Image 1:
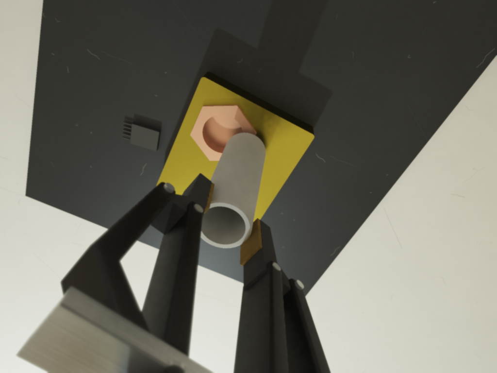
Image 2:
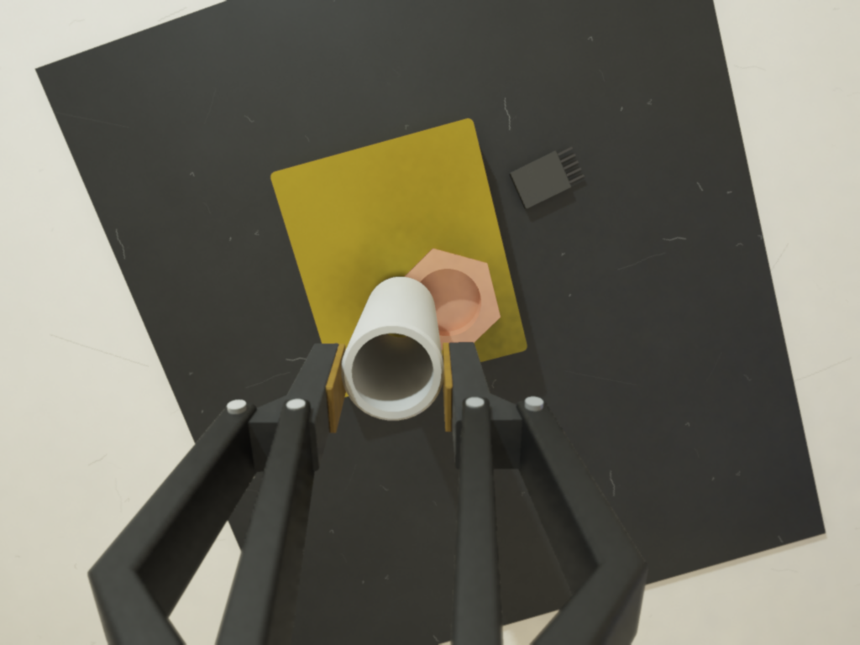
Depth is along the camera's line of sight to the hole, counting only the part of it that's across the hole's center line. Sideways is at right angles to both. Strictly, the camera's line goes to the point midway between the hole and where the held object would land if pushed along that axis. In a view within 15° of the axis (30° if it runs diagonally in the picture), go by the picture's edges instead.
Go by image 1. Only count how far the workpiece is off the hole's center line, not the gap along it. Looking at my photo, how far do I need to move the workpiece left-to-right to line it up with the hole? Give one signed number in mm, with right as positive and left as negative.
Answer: -20.9 mm

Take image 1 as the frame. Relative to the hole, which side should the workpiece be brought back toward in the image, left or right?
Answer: Left

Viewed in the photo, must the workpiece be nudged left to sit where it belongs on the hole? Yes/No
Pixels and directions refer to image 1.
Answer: Yes

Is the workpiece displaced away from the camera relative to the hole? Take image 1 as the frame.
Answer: Yes
